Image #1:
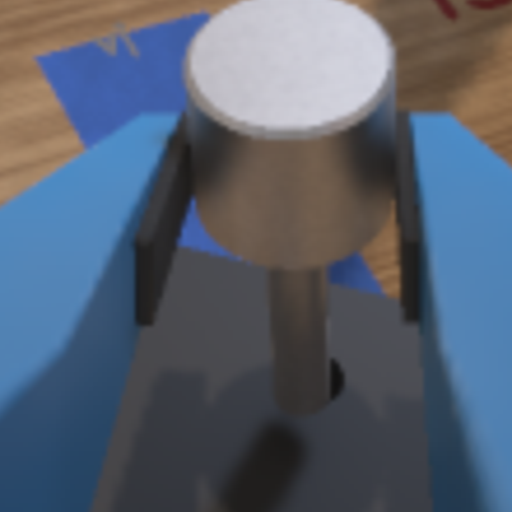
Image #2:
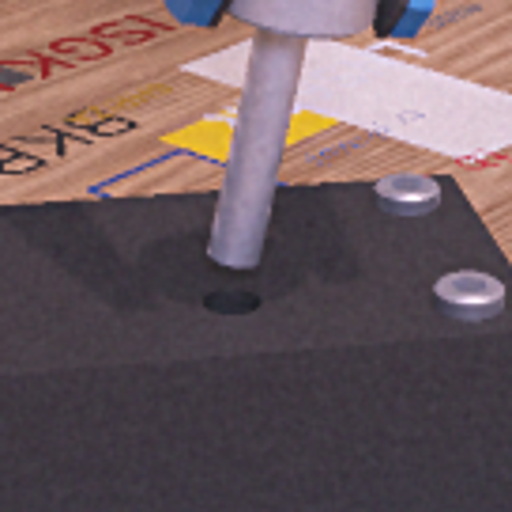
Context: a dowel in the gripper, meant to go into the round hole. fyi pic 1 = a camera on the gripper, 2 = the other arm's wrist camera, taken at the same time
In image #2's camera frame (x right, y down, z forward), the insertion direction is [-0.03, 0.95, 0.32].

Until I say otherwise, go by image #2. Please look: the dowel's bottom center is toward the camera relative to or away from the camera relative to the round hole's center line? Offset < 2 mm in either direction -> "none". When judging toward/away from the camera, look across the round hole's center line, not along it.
away

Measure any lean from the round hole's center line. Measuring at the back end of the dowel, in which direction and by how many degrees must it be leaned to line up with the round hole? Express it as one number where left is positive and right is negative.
+11°
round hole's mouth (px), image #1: (314, 377)
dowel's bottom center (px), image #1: (301, 393)
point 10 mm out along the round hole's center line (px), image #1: (336, 300)
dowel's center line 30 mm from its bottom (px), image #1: (291, 110)
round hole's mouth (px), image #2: (231, 302)
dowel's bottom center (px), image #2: (233, 255)
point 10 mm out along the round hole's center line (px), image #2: (233, 187)
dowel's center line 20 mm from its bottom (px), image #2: (283, 27)
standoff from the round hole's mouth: 0.0025 m
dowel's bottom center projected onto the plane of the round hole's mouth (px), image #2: (233, 283)
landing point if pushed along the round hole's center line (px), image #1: (296, 411)
